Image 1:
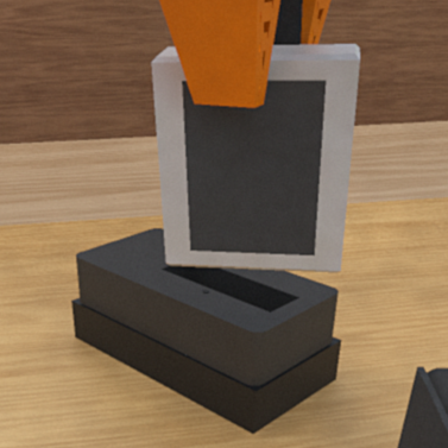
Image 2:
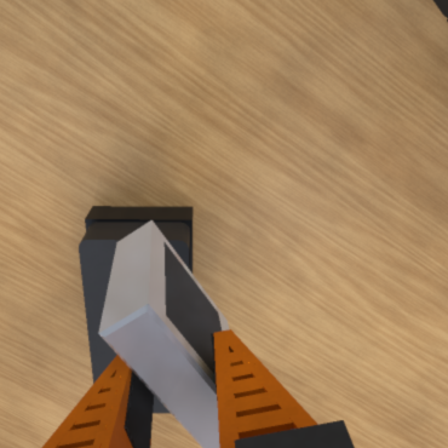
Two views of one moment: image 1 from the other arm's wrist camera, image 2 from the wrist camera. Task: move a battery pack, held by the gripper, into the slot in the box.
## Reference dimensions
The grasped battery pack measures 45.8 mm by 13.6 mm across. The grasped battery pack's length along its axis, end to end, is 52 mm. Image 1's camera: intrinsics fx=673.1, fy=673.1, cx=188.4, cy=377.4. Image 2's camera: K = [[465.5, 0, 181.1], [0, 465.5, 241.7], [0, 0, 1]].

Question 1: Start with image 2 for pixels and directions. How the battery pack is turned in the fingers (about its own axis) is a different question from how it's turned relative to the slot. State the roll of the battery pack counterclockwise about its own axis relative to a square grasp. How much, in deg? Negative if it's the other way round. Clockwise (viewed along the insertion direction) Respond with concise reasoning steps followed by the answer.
Across its leading end, its midline runs from (160, 290) to (188, 272)
Square in the fingers, that would run from (158, 285) to (191, 277)
So it's rolled about 19° counterclockwise
So: 19
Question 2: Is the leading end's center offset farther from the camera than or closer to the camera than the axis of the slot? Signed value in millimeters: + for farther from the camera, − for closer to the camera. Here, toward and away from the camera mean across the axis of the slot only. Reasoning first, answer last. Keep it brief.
Image 2: leading end at (174, 281), slot at (137, 308)
Image 1: leading end at (254, 259), slot at (227, 282)
Let g be the gap along the axis, d the offset away from image 2's camera, and s the offset to the right in image 2
s ≈ 11.7 mm
In image 2 it looks -11.3 mm out along the axis: 0.55 g + 0.83 d - 0.05 s = -11.3
In image 1 it looks 6.4 mm out along the axis: 0.92 g + 0.31 d - 0.25 s = 6.4
Solving: g = 18.7 mm, d = -25.3 mm
So: -25.3
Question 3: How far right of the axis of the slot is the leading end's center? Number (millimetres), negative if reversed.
11.7
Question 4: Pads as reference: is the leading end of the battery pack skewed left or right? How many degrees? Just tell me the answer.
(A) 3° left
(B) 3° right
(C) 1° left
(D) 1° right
A
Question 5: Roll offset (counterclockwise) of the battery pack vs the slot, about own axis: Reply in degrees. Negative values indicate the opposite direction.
33
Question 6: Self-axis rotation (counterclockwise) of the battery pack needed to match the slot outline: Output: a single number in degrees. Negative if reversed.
-33
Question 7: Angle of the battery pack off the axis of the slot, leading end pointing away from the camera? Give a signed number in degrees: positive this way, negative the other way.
1
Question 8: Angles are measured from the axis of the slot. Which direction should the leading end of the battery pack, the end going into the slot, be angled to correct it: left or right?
right
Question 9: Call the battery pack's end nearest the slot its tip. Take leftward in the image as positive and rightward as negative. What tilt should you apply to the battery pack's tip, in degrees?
-4°
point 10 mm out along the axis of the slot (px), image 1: (228, 253)
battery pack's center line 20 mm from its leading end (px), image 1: (255, 187)
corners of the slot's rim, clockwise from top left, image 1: (160, 269), (191, 257), (300, 297), (270, 312)
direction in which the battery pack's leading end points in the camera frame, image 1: [0.05, 0.82, 0.58]
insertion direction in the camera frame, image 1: [0.00, 0.85, 0.53]
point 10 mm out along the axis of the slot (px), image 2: (134, 323)
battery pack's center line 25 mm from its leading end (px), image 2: (177, 323)
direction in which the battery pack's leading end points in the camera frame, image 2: [-0.04, -0.41, 0.91]
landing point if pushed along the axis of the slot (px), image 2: (176, 256)
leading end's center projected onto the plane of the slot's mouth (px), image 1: (250, 322)
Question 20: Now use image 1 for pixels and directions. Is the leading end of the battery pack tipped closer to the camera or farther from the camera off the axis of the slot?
farther
